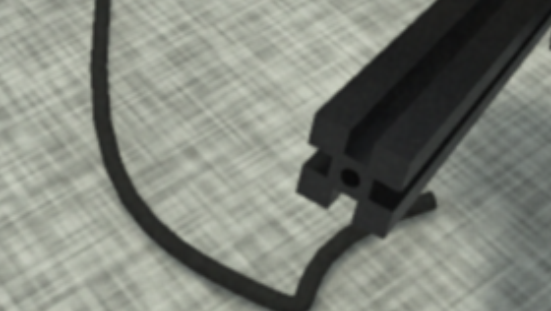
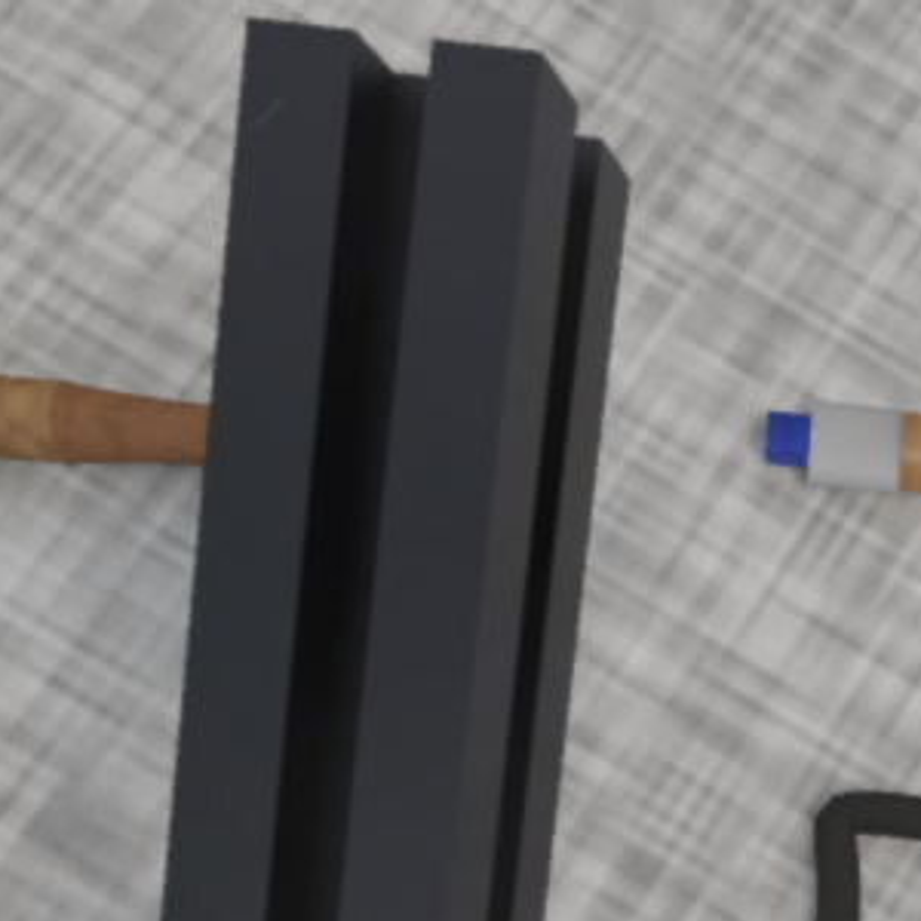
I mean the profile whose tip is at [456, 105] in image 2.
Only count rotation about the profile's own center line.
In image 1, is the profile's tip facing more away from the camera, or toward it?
toward
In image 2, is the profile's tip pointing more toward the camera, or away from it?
away
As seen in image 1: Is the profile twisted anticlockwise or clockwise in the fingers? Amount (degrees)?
7° clockwise
